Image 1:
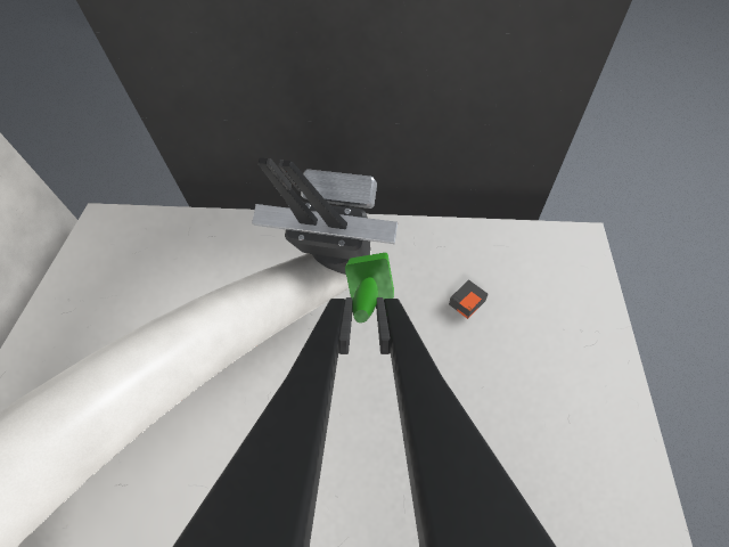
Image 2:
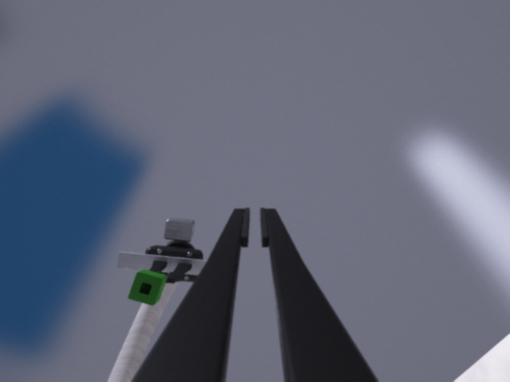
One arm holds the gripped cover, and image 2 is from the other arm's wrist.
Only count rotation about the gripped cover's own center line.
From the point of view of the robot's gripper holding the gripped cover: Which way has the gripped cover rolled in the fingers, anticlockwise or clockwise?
anticlockwise

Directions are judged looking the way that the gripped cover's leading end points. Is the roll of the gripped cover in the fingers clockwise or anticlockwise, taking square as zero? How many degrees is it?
10.5° anticlockwise

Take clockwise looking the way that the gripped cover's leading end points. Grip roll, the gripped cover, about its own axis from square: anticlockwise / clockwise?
anticlockwise

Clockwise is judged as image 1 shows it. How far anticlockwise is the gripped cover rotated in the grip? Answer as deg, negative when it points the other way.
10.5
